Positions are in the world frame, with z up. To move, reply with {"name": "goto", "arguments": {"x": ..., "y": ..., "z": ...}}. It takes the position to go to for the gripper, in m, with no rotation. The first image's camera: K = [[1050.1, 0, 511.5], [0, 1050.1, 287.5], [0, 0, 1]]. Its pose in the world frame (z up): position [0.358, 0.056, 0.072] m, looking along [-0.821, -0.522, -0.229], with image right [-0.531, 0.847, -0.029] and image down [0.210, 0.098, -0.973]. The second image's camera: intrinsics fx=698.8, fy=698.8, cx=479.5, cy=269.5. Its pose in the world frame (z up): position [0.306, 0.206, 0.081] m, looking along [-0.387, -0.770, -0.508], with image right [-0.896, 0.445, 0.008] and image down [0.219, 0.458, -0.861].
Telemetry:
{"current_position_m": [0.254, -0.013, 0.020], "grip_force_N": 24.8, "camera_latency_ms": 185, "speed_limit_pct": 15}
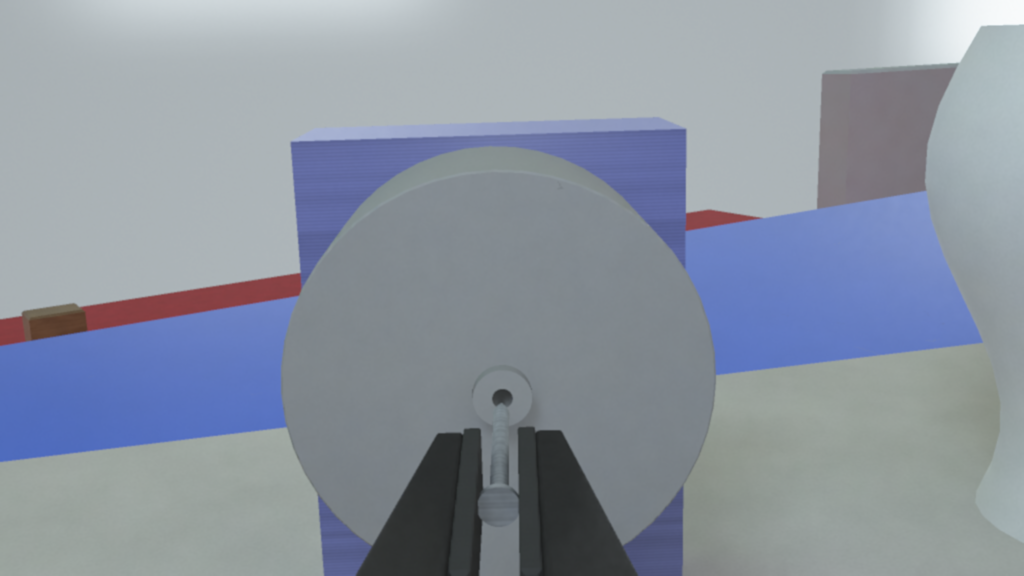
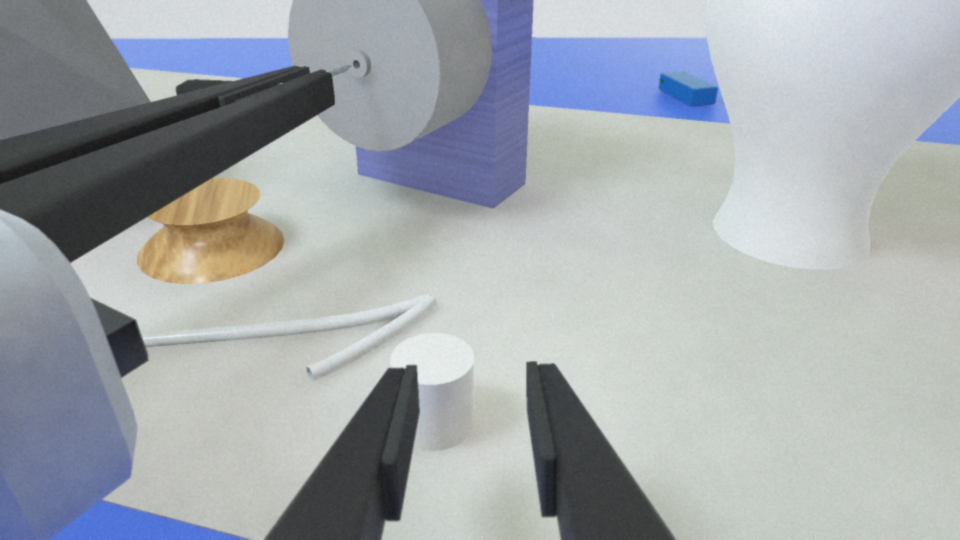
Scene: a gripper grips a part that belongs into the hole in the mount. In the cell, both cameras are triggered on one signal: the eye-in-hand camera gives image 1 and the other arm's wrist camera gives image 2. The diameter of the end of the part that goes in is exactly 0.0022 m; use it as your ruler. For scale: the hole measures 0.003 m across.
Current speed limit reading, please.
15%
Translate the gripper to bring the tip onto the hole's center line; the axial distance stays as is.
{"name": "goto", "arguments": {"x": 0.254, "y": -0.013, "z": 0.020}}
